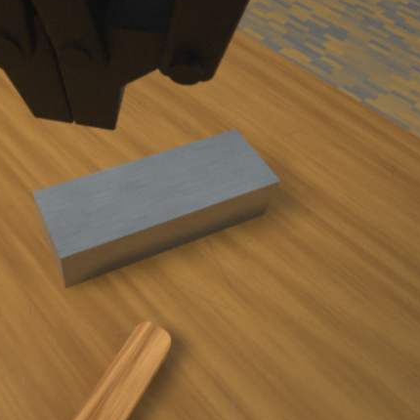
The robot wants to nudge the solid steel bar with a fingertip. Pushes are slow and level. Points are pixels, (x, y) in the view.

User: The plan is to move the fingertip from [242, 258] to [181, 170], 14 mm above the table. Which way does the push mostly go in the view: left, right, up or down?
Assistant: up

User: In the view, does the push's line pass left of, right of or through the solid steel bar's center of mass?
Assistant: Right of it

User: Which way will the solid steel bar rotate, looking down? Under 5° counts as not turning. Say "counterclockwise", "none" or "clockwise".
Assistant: counterclockwise
